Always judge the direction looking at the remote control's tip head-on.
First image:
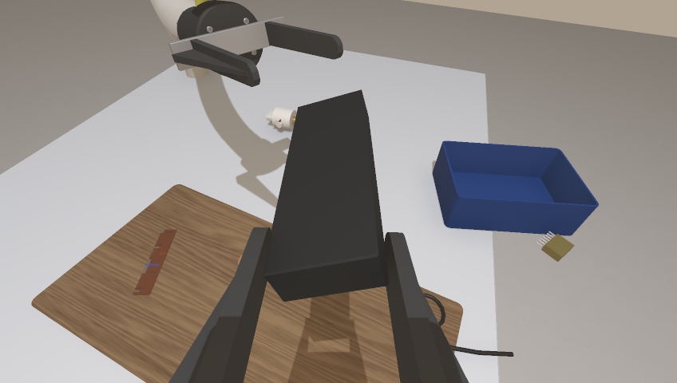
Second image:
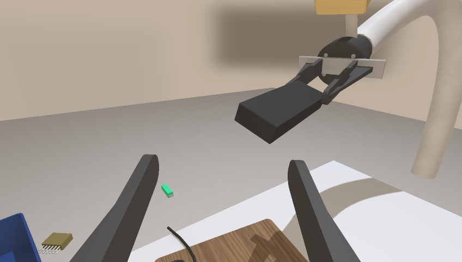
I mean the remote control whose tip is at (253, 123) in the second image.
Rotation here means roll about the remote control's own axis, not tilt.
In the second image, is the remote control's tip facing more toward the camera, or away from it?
toward
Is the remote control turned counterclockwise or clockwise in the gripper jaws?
clockwise
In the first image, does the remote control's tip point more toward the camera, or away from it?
away
